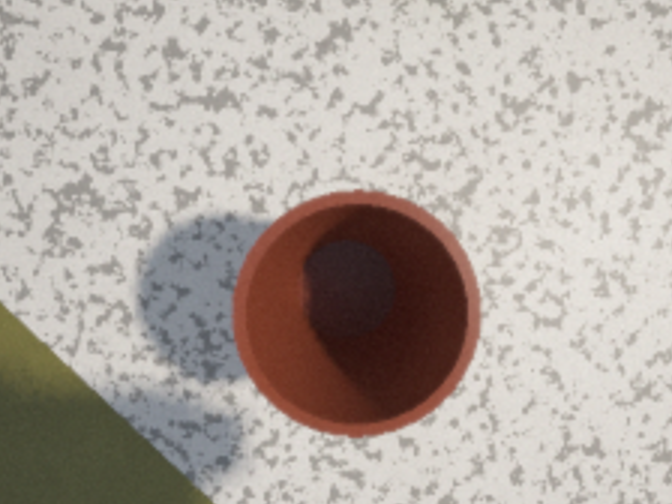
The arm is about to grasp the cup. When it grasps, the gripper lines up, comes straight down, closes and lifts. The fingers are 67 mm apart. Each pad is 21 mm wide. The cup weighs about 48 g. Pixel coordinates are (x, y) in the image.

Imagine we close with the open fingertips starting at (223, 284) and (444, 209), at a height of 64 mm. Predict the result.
It's held firmly, and lifts cleanly.
